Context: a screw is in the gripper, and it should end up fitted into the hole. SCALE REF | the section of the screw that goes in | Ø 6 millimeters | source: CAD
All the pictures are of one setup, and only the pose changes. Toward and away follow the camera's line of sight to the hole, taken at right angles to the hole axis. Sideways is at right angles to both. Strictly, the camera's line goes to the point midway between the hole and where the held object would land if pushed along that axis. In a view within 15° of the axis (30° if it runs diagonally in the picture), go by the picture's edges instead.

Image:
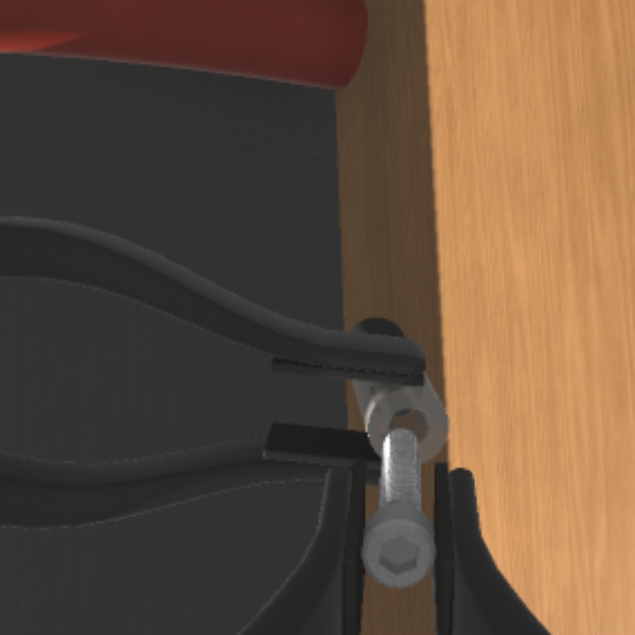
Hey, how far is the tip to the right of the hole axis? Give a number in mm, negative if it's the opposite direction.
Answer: -2
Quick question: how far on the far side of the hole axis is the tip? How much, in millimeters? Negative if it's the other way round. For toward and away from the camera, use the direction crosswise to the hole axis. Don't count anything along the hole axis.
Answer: -1
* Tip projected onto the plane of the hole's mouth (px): (393, 424)

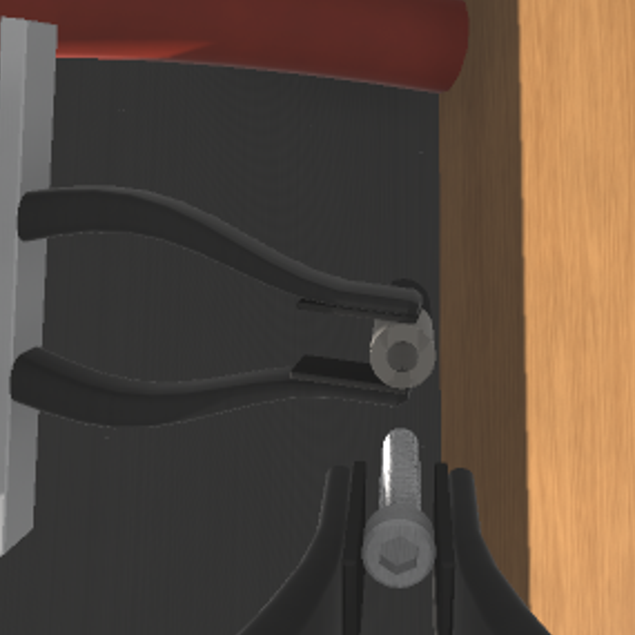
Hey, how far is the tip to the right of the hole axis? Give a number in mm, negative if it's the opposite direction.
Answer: 0
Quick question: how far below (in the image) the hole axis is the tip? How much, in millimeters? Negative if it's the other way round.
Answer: 0
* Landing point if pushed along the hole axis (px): (402, 356)

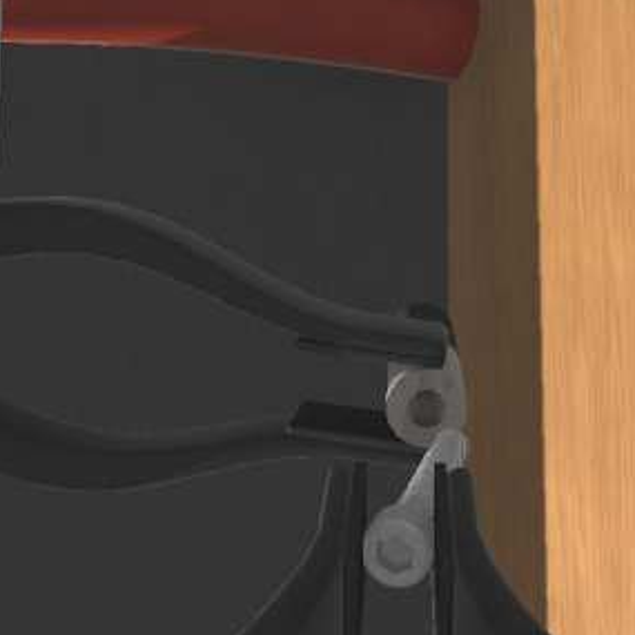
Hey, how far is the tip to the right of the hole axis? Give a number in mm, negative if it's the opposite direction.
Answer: 4
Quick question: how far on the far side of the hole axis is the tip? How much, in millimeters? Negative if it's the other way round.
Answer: 2
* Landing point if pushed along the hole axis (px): (448, 417)

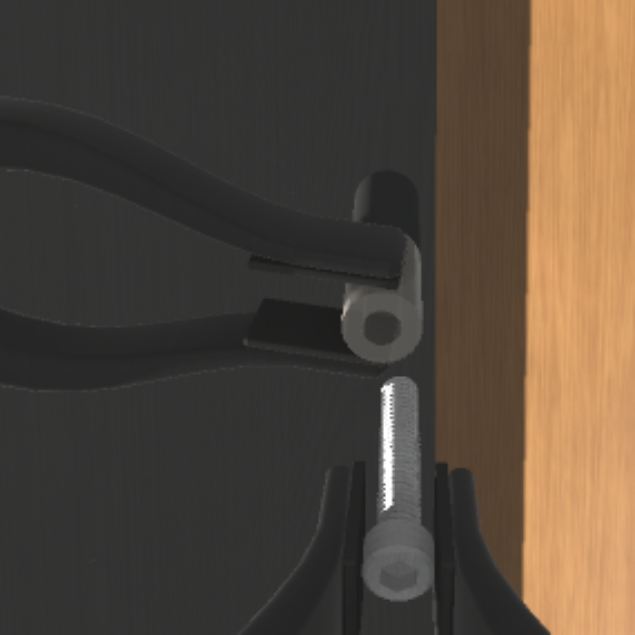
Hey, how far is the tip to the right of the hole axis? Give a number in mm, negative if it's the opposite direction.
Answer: 3
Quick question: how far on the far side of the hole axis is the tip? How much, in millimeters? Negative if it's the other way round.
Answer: 0
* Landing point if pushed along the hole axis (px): (400, 329)
